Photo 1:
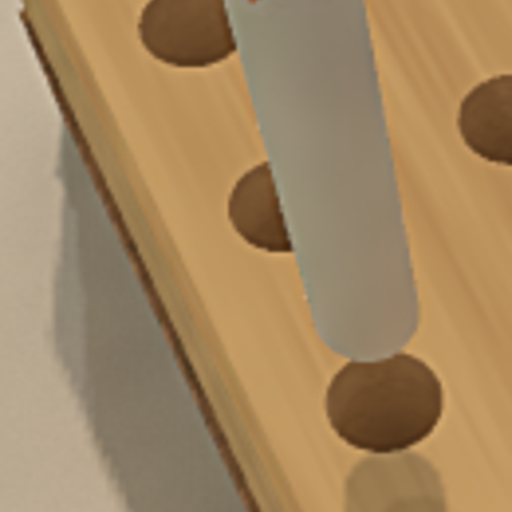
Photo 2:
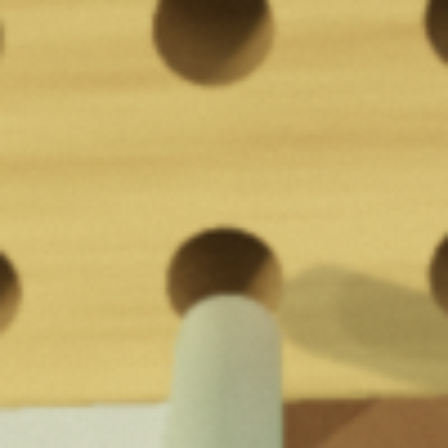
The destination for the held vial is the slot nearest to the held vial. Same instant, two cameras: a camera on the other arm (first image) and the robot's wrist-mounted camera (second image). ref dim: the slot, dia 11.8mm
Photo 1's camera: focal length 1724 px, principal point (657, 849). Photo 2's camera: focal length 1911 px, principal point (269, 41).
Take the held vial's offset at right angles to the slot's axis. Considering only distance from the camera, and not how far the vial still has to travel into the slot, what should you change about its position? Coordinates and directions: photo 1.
Move it farther from the camera

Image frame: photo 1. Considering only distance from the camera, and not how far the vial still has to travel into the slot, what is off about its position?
It is too close to the camera
